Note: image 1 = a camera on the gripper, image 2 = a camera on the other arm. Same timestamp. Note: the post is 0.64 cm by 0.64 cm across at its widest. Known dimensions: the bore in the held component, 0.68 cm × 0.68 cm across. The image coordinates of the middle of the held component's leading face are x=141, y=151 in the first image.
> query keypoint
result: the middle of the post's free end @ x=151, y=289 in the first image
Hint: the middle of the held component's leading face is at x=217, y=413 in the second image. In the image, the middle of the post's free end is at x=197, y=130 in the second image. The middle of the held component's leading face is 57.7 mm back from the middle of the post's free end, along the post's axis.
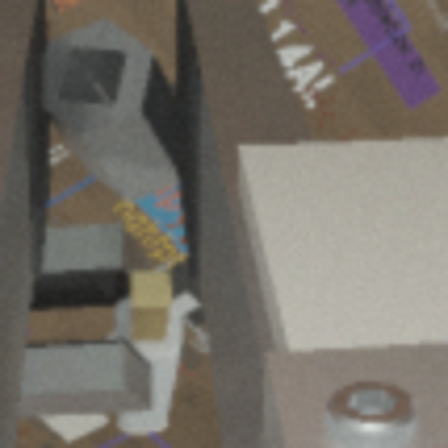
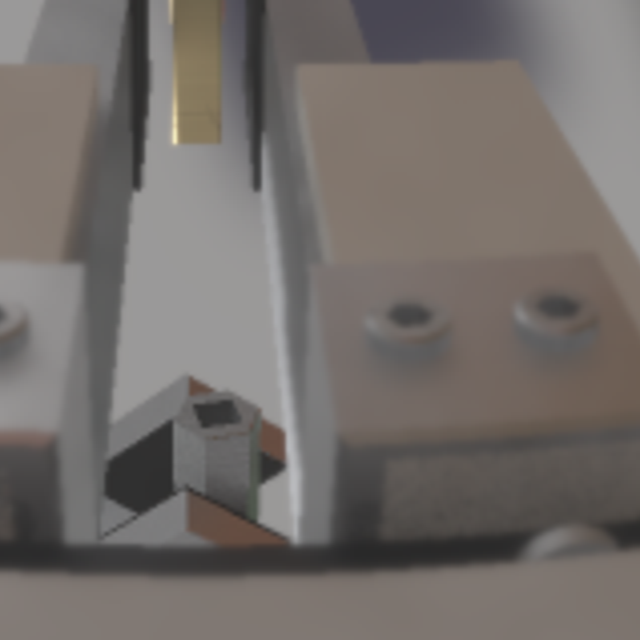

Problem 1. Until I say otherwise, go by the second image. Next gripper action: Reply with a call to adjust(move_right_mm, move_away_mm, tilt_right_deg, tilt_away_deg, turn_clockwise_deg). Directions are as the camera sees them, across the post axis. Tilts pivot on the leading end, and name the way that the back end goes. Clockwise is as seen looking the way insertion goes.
adjust(-3.2, 2.3, -1, 13, -13)
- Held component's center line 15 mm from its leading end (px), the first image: x=113, y=107
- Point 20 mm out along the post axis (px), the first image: x=154, y=255
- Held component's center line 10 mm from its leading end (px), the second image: x=217, y=460
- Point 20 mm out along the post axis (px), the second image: x=197, y=237
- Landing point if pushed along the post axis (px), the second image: x=221, y=140
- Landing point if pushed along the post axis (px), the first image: x=136, y=271
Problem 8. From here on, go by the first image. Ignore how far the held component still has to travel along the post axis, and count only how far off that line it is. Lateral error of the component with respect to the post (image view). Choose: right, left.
Left
